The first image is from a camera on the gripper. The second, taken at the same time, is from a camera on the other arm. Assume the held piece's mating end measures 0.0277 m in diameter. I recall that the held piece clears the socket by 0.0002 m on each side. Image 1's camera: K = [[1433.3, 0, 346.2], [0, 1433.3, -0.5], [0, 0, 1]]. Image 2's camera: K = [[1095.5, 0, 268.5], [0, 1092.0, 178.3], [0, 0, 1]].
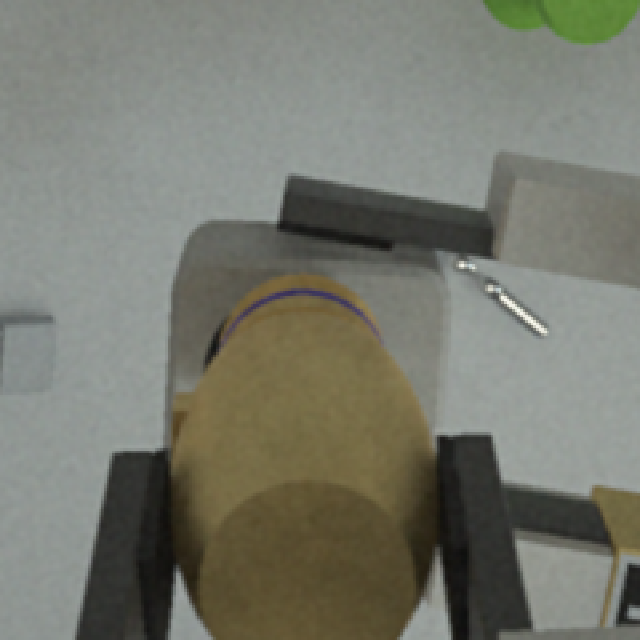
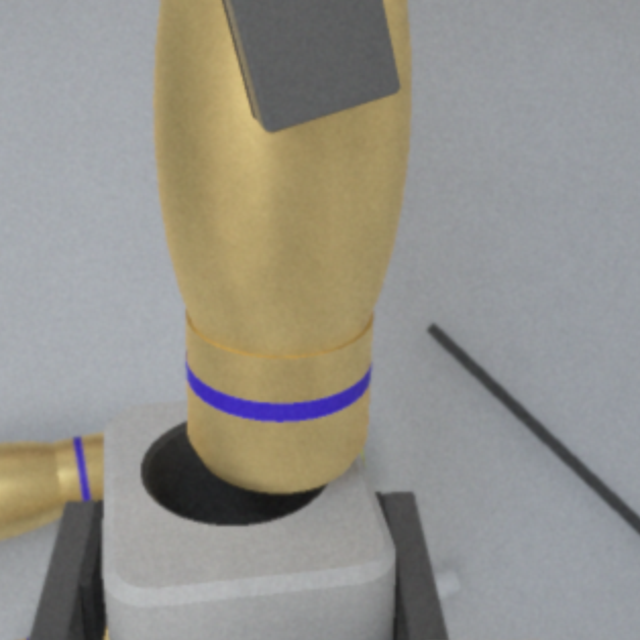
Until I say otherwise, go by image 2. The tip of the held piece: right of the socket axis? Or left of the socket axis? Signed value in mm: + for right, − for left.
6.4
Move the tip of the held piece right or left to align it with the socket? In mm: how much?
Left, 6.4 mm
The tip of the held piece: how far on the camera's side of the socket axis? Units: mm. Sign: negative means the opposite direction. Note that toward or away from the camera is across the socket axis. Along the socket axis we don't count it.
0.9
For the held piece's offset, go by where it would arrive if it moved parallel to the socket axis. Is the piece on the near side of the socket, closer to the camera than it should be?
Yes
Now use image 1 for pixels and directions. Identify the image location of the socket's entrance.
(289,375)
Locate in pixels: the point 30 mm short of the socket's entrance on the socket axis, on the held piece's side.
(288,444)
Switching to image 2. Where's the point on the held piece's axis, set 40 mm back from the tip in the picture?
(280,205)
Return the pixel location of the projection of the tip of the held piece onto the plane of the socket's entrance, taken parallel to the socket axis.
(277,466)
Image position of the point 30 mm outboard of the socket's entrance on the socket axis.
(231,293)
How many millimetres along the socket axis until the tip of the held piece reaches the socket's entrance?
4.3 mm
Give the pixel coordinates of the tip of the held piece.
(277,443)
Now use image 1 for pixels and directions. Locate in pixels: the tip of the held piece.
(301,349)
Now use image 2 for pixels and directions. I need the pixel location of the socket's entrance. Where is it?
(236,464)
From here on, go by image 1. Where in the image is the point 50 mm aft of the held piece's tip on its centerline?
(304,463)
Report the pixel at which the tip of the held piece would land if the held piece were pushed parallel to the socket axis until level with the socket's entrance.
(301,340)
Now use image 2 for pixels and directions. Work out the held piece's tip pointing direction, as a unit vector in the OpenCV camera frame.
[-0.01, 0.93, 0.36]
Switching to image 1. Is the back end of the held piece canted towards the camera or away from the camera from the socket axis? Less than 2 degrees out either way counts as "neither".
neither
